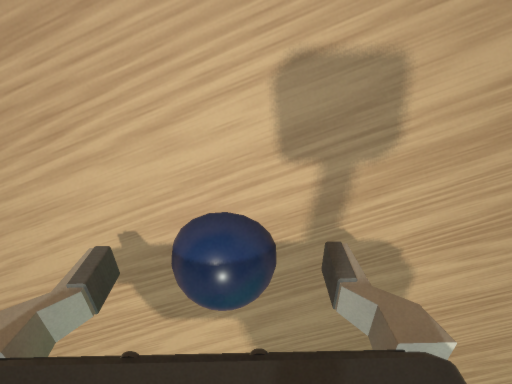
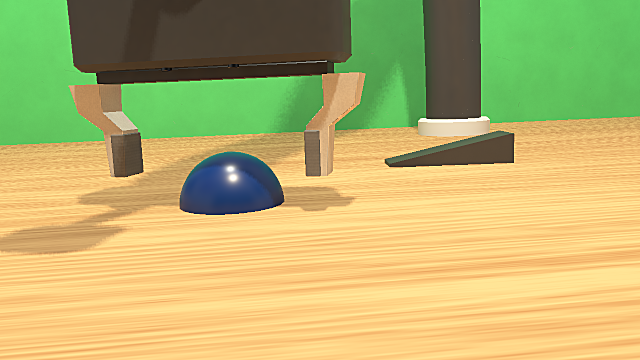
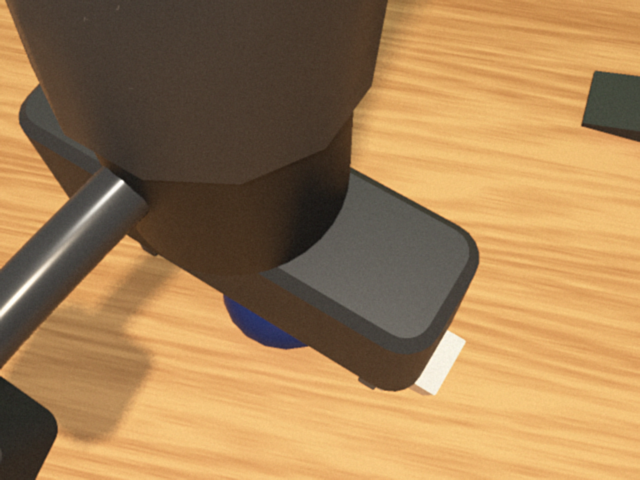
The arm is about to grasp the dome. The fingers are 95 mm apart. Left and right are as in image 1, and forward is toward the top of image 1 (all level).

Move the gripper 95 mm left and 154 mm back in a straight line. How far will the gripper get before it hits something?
All the way
